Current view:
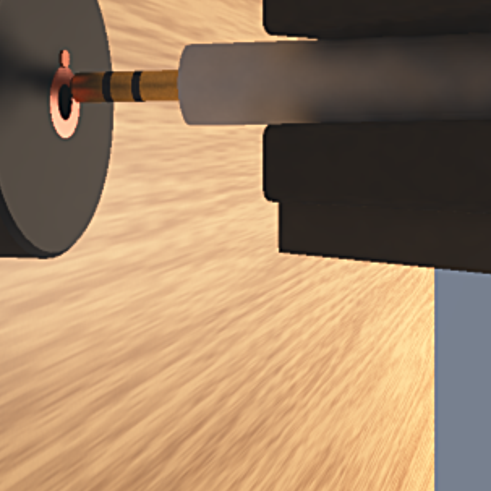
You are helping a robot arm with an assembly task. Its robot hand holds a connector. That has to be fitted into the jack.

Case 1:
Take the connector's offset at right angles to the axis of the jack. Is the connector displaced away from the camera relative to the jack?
Yes

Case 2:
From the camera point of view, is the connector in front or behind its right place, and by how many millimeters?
Behind, 2.2 mm

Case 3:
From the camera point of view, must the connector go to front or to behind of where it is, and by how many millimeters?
To front, 2.2 mm

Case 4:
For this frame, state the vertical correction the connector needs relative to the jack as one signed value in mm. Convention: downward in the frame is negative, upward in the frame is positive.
-1.6 mm

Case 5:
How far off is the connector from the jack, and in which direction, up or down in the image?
1.6 mm up
